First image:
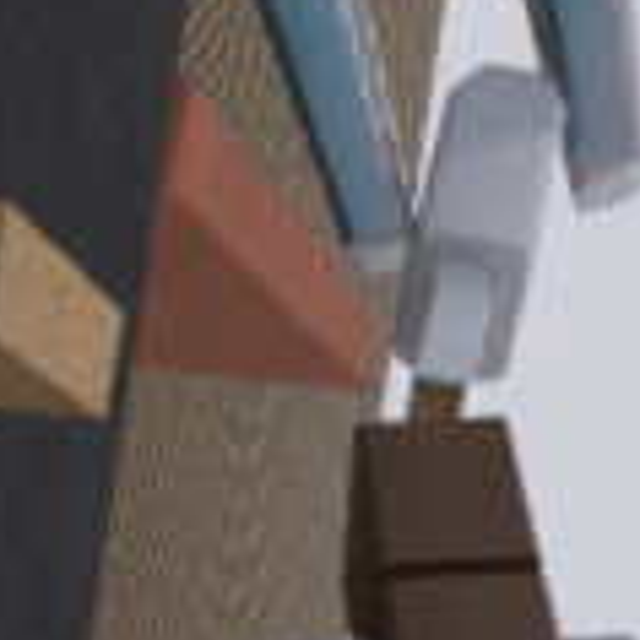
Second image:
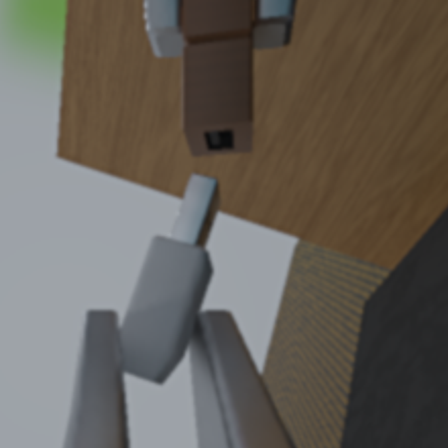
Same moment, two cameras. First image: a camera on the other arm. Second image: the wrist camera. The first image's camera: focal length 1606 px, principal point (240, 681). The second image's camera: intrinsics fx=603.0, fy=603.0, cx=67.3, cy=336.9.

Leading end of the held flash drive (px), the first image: (432, 430)
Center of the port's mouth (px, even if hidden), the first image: (420, 509)
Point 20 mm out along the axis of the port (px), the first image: (386, 329)
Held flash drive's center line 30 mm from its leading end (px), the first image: (495, 159)
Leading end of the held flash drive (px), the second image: (207, 187)
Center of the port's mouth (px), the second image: (219, 140)
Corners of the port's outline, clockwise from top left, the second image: (203, 131), (233, 128), (234, 149), (207, 151)
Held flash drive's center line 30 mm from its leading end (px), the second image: (151, 349)
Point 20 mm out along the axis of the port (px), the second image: (219, 256)
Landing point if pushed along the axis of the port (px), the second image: (207, 141)
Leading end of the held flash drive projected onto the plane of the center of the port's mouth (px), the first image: (447, 506)
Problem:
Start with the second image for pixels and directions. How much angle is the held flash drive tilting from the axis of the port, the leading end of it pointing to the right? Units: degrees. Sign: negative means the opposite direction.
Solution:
+18.4
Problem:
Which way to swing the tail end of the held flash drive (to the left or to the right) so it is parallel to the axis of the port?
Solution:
Right
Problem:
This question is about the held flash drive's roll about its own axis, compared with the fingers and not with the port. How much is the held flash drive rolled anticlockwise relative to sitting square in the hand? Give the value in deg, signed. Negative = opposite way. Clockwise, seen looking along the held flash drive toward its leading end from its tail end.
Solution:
+18.5
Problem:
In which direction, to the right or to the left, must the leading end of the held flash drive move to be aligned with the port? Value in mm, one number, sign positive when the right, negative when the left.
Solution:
+2
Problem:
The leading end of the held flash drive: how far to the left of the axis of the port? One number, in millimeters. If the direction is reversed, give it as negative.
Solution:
+2
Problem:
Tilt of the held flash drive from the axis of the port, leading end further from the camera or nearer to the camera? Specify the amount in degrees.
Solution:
Further, 7.1°
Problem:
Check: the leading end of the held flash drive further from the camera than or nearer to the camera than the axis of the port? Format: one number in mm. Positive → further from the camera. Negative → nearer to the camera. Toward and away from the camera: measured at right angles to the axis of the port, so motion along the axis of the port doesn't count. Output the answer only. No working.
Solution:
0
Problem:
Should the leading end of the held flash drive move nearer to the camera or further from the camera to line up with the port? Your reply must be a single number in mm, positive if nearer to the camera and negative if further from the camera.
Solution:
0
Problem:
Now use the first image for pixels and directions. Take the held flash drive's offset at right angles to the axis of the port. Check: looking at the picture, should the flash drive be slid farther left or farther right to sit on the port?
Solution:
Farther left
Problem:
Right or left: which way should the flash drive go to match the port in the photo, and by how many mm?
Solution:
Left, 2 mm
